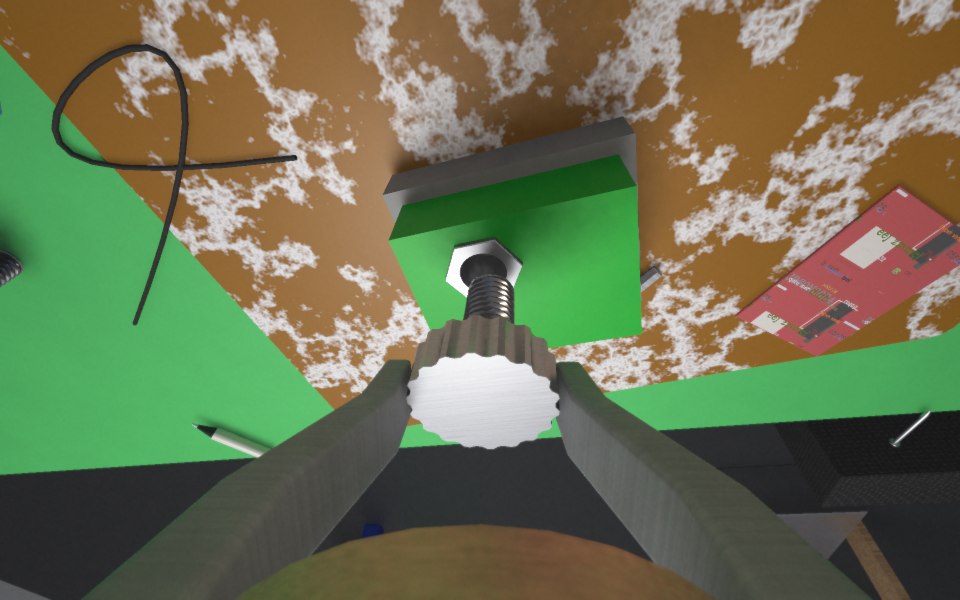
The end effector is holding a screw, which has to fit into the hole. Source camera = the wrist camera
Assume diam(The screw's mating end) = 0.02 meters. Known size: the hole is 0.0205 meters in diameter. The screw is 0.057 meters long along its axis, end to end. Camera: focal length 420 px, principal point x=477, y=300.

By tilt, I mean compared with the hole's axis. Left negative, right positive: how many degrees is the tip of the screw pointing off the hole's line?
2°
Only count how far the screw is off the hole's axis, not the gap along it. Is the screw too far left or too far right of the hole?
right
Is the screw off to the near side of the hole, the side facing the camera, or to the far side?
far
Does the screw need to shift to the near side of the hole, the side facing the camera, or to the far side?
near
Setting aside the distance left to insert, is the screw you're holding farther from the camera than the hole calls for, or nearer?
Farther
